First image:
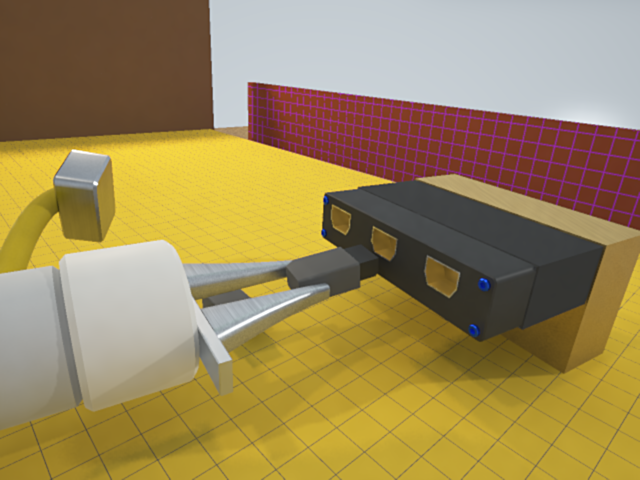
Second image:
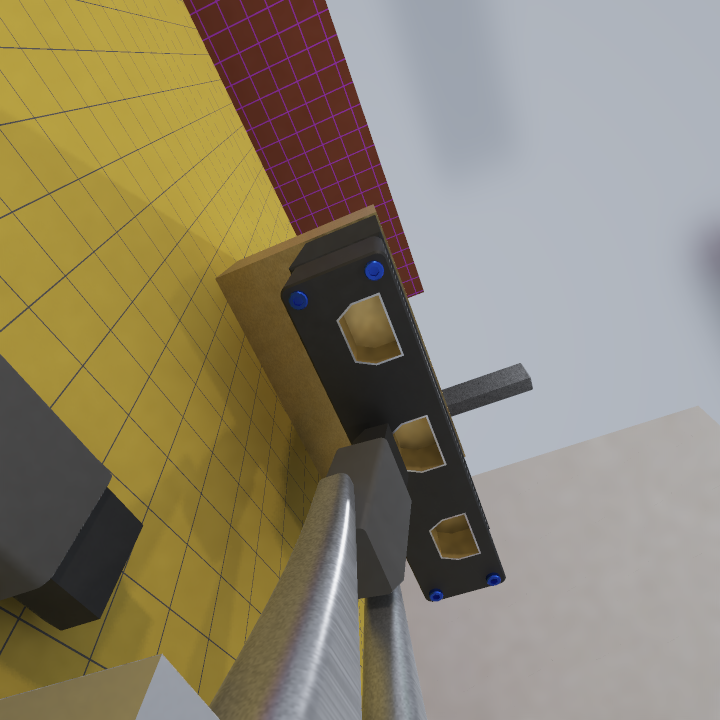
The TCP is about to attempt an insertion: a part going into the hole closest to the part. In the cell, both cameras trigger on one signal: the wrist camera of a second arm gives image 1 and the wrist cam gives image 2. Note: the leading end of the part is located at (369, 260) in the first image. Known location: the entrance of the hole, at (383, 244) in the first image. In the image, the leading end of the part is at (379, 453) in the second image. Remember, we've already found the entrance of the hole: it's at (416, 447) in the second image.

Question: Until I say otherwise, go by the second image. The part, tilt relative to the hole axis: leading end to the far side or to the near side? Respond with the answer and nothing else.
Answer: Far side

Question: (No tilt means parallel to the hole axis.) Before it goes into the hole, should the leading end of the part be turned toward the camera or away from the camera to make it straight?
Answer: toward

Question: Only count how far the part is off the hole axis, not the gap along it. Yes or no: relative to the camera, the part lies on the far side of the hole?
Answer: No

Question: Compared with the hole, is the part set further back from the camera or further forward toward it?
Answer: Further forward

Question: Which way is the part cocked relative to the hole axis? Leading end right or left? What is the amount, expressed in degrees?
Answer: 9° right

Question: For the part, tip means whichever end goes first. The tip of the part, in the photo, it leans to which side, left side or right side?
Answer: right

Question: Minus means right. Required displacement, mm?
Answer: -13.8 mm

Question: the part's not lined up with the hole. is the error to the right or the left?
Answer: to the left
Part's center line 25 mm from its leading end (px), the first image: (335, 271)
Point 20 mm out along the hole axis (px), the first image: (357, 250)
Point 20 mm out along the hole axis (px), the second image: (422, 481)
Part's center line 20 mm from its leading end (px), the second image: (371, 486)
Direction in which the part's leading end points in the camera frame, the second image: [0.17, -0.34, 0.92]
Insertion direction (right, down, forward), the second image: [0.00, -0.40, 0.92]
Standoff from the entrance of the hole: 4.8 mm
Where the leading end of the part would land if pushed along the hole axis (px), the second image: (379, 446)
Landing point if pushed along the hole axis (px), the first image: (375, 259)
